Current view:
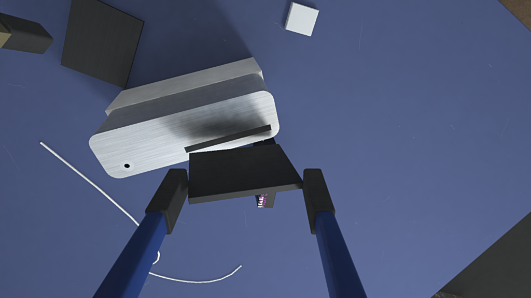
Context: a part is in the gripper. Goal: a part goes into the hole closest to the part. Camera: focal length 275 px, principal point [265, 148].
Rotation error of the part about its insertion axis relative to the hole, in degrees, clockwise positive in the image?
+12.6
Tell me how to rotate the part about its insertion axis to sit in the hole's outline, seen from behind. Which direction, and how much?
Counterclockwise, 12.6 degrees
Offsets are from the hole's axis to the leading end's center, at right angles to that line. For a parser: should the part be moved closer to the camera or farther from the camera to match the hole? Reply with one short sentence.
It should be moved closer to the camera.
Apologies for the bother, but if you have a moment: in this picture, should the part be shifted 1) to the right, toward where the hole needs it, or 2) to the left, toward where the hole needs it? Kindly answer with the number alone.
2
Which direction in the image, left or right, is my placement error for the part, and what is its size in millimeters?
Right, 4 mm
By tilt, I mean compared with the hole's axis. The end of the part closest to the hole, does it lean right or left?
It leans left.
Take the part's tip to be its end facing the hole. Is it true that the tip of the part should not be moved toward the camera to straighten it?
No
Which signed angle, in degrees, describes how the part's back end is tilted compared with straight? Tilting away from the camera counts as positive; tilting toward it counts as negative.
-3.6°
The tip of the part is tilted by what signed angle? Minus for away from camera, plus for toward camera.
-3.6°
